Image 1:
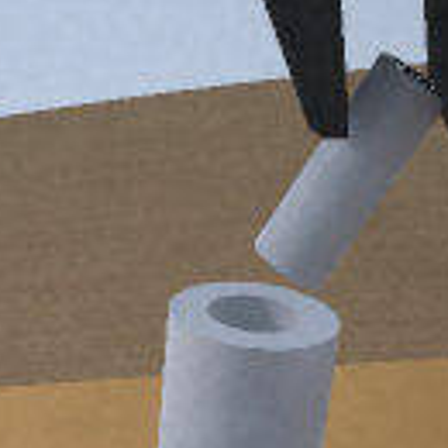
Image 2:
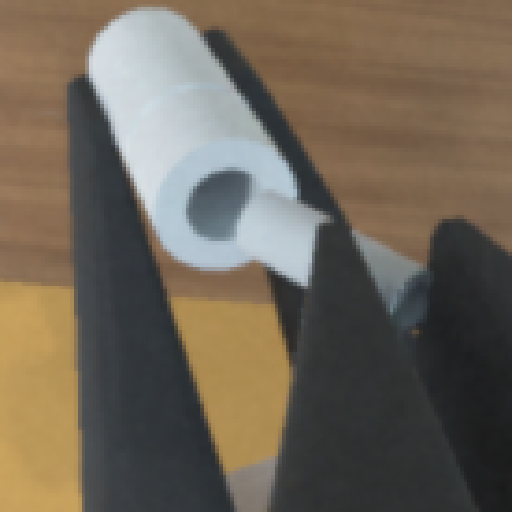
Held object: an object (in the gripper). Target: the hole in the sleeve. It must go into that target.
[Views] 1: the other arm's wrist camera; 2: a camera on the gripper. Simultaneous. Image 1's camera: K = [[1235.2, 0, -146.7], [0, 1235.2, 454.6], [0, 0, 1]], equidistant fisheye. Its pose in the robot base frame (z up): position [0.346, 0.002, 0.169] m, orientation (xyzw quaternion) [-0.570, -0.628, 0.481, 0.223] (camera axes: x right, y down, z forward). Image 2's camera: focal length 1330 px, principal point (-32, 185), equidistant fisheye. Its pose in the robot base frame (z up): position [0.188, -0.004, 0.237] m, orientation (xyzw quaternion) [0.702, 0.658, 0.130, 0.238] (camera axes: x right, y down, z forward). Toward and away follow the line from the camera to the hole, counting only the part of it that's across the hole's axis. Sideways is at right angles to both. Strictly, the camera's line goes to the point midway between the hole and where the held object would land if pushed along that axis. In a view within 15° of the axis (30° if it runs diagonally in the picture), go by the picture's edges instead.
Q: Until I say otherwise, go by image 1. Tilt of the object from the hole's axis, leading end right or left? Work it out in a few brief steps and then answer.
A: Leading end at (287, 265)
10 mm back along its center line: (357, 163)
If it were straight, that would be at (298, 143)
The difference has a component of 60.5 px right
At about 12.84 px/mm, that's 60.5 / 12.84 = 4.7 mm
Its tail end leans asin(4.7 / 10) = 28° that way, so its leading end points left
So: Left
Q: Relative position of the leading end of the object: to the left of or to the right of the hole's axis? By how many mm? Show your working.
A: Leading end at (287, 265), hole at (254, 313)
Gap along the axis ≈ 4.3 mm
Pushed straight in, it lands at (282, 314)
Its miss has a component of 27.6 px right
Scale that way ≈ 12.25 px/mm
Offset = 27.6 / 12.25 = 2.3 mm
So: Right, 2.3 mm
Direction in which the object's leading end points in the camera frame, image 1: [-0.42, 0.72, 0.55]
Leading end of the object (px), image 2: (261, 222)
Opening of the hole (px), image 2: (225, 205)
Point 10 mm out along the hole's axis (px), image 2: (255, 260)
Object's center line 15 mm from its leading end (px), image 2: (383, 288)
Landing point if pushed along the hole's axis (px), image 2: (248, 200)
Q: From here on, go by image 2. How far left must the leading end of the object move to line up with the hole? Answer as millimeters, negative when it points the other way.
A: 2.2
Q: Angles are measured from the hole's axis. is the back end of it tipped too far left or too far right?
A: right
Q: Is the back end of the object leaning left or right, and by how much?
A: Right, 25°
